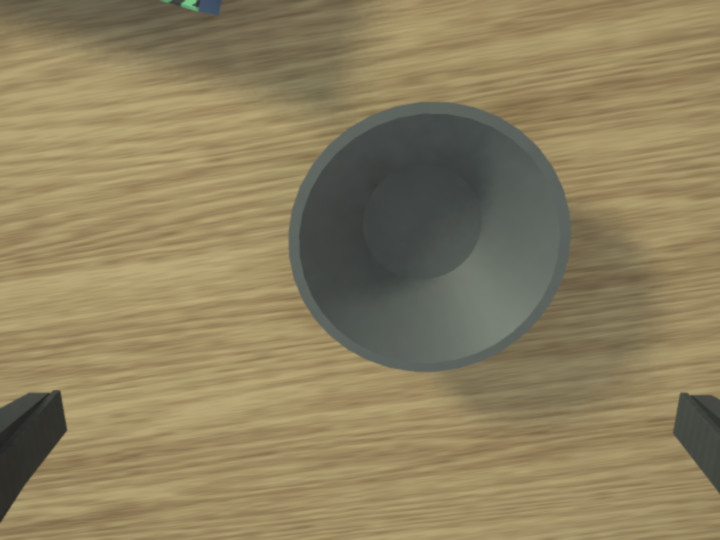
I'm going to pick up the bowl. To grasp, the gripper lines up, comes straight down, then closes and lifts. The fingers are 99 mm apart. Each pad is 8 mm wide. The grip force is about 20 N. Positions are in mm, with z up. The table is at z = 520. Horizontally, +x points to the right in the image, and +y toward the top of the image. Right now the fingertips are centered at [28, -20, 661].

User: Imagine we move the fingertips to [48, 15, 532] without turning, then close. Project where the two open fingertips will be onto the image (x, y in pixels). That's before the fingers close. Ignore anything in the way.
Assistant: [279, 112] and [579, 111]

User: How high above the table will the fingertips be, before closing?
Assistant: 12 mm

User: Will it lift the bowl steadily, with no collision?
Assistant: No.

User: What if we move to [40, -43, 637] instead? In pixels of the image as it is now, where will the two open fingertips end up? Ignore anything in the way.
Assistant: [186, 445] and [661, 447]

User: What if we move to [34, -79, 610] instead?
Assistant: [203, 502] and [576, 505]
